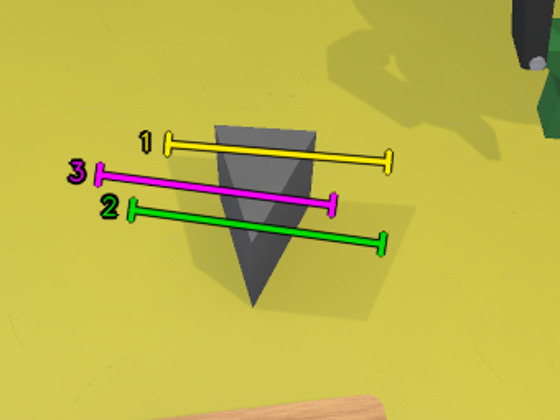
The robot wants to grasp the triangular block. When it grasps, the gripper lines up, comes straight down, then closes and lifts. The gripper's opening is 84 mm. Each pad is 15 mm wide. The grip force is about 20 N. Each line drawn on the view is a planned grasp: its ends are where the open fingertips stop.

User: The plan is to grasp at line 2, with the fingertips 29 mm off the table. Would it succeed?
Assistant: Yes
